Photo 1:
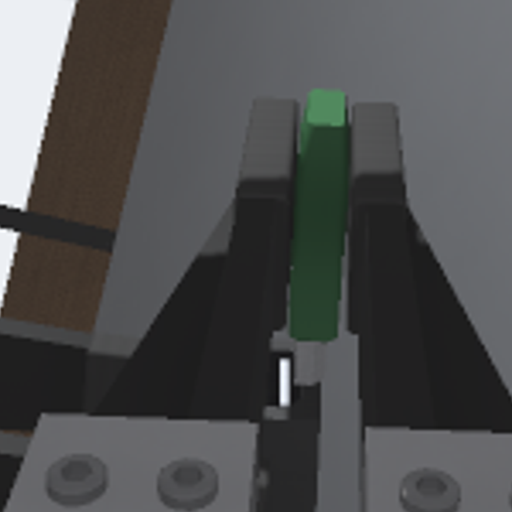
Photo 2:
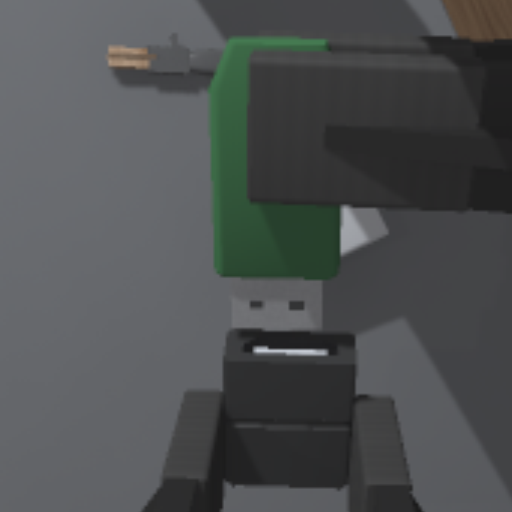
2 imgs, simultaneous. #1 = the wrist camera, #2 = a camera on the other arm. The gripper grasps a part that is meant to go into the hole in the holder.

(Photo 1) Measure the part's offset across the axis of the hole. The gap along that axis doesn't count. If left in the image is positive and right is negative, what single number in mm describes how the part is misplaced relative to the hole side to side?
-3.9 mm
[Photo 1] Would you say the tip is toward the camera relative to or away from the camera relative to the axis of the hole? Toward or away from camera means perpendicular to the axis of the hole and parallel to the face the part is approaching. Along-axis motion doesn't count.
away
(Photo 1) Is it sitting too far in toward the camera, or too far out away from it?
Too far out away from it
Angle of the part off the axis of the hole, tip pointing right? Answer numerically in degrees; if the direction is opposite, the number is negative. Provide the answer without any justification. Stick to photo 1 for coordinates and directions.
-1.2
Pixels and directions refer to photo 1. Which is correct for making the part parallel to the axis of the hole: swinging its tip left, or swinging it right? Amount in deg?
1.2° right
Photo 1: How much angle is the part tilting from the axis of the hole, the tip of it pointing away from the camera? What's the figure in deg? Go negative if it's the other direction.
-1.2
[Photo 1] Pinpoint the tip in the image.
[310, 359]
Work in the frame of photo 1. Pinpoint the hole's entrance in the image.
[284, 377]
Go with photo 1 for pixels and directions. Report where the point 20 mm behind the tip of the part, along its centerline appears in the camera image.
[317, 244]
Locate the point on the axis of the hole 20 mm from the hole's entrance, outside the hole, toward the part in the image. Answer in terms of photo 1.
[287, 263]
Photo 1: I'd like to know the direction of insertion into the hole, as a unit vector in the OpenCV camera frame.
[-0.04, 0.89, 0.46]
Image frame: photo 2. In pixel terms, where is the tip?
[277, 324]
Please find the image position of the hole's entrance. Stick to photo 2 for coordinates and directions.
[290, 346]
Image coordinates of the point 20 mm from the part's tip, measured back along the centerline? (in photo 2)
[277, 199]
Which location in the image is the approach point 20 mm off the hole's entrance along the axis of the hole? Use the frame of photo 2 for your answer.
[294, 221]
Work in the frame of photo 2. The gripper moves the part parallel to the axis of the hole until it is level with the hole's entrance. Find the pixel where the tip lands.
[277, 335]
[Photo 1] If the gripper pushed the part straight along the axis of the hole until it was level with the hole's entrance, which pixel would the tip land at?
[310, 369]
